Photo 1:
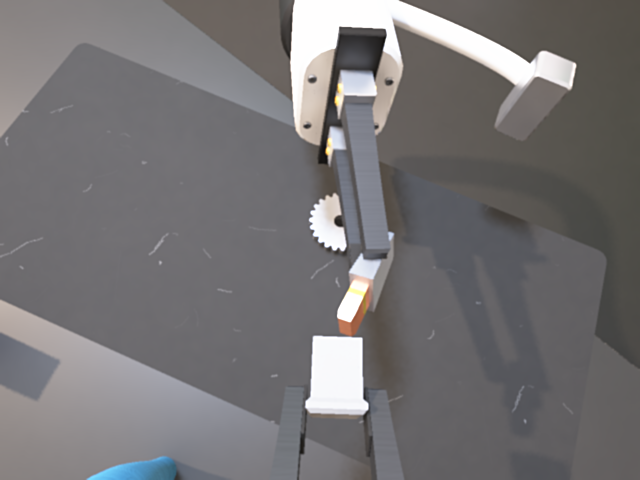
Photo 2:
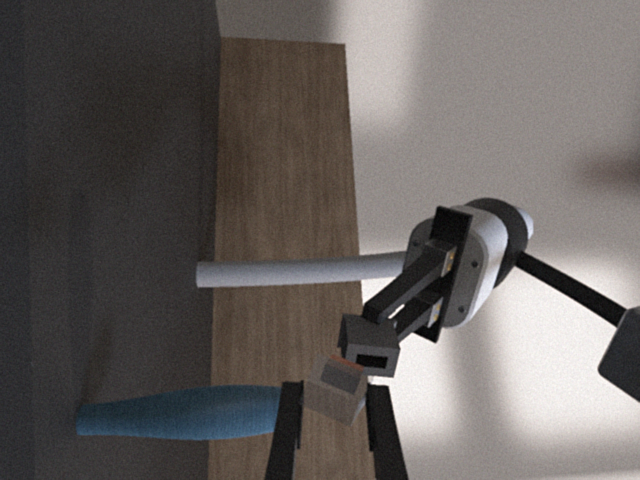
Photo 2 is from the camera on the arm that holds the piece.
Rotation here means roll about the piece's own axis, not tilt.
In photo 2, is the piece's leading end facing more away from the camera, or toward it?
away
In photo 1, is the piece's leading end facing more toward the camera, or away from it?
toward
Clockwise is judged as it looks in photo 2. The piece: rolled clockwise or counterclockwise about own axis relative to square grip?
clockwise
